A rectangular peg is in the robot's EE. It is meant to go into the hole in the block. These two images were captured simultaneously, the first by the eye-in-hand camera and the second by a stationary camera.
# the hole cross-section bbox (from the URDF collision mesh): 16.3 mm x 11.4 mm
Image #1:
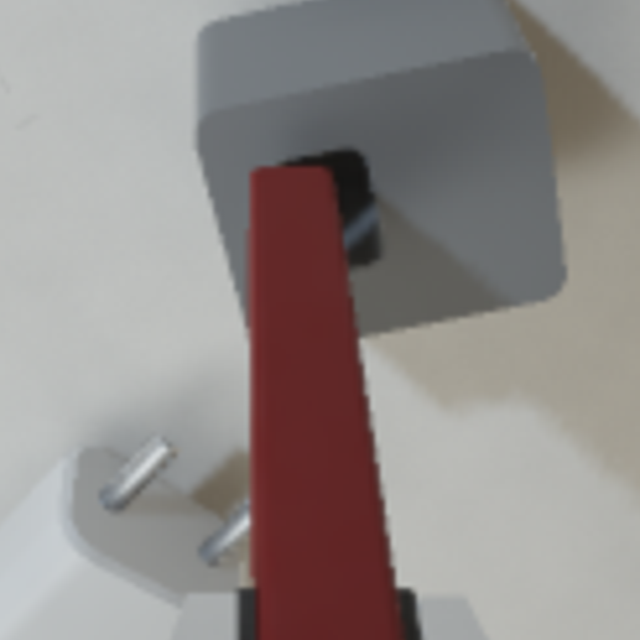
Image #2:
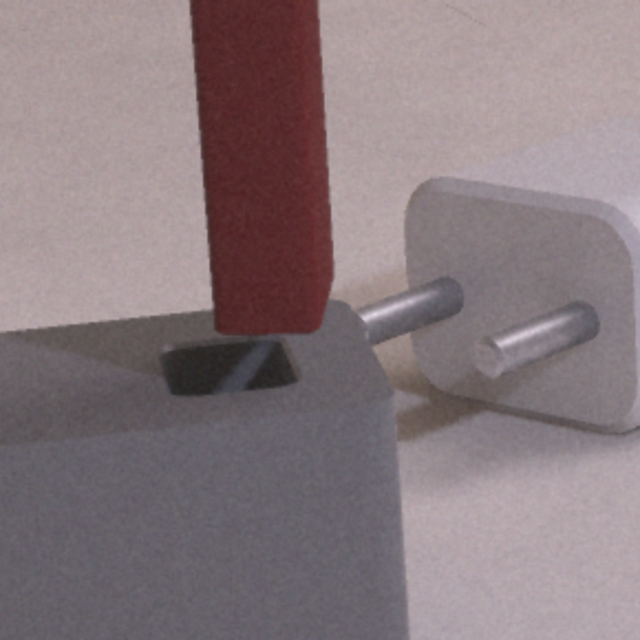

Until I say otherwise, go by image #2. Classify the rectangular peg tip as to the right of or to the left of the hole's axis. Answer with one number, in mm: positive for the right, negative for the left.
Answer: 5
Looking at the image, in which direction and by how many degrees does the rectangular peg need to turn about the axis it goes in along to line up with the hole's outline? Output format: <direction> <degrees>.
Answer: counterclockwise 14
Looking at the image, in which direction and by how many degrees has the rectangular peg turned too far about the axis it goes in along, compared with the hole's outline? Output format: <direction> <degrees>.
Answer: clockwise 14
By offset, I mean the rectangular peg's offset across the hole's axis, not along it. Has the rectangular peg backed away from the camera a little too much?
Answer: No
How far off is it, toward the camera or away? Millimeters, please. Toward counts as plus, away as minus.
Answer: +3 mm
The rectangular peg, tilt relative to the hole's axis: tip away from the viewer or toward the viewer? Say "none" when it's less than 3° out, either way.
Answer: away
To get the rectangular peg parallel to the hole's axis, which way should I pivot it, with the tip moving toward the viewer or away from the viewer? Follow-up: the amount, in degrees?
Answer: 7° toward
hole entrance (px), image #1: (329, 215)
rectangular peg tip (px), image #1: (289, 223)
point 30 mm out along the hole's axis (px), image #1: (351, 363)
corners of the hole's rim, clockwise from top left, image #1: (268, 167), (364, 147), (387, 262), (296, 280)
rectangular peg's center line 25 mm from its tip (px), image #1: (298, 326)
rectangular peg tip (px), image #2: (275, 304)
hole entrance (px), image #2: (227, 364)
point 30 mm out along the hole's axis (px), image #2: (200, 37)
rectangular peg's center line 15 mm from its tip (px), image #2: (264, 145)
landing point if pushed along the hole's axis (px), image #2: (280, 370)
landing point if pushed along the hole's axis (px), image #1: (286, 197)
